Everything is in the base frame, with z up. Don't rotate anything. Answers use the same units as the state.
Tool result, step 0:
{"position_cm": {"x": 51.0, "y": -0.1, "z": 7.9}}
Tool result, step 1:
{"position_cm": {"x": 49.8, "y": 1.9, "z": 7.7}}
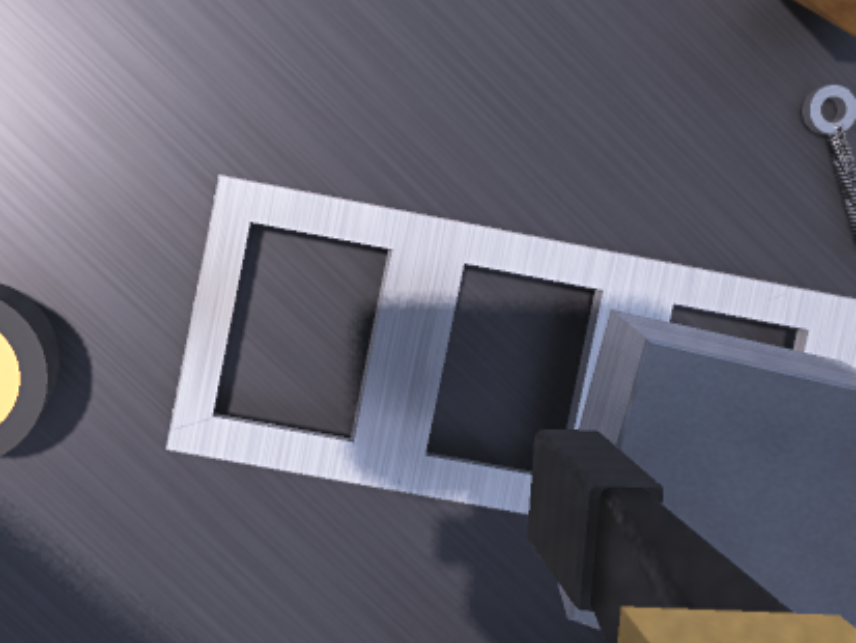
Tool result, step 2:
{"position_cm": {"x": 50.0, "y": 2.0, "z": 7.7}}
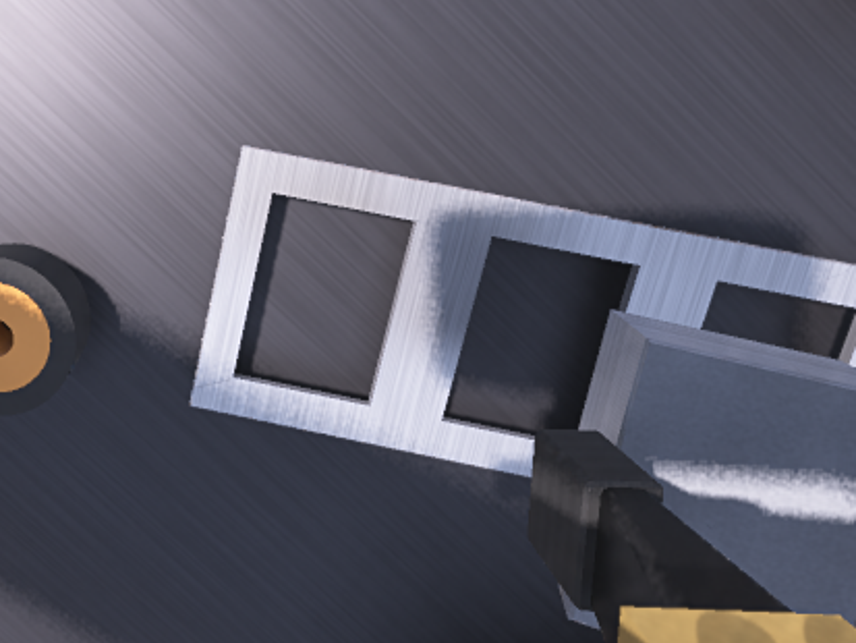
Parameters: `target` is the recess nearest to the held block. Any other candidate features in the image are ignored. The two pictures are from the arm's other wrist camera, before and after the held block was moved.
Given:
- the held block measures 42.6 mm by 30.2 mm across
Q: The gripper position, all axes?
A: {"x": 50.0, "y": 2.0, "z": 7.7}
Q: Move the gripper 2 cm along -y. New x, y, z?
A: {"x": 50.0, "y": 0.0, "z": 7.7}
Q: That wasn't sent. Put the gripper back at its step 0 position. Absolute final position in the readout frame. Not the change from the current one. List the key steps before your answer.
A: Now at {"x": 50.0, "y": 2.0, "z": 7.7}
Move by {"x": 1.0, "y": -2.1, "z": 0.2}
x: 50.0 + 1.0 = 51.0
y: 2.0 - 2.1 = -0.1
z: 7.7 + 0.2 = 7.9
Answer: {"x": 51.0, "y": -0.1, "z": 7.9}
